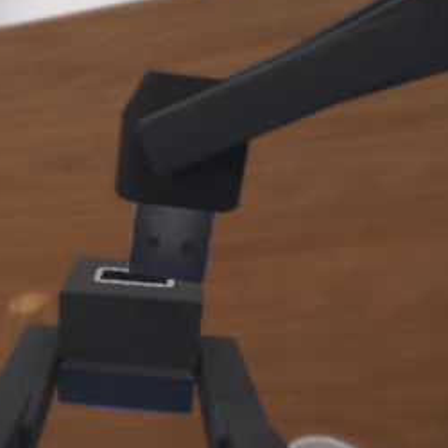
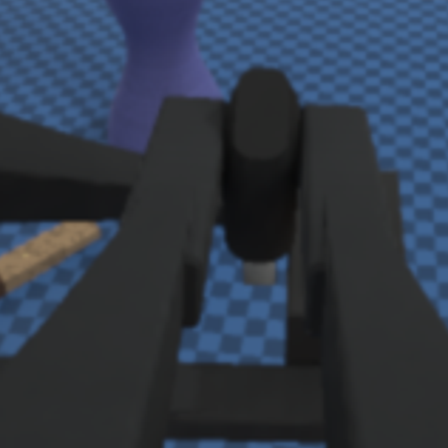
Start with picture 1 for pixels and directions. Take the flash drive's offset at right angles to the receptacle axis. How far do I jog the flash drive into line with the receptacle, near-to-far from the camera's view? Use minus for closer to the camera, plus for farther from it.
+13 mm

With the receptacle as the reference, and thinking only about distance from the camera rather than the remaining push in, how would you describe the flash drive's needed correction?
Further from the camera

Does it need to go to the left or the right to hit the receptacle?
left

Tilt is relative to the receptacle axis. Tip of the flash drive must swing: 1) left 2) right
2
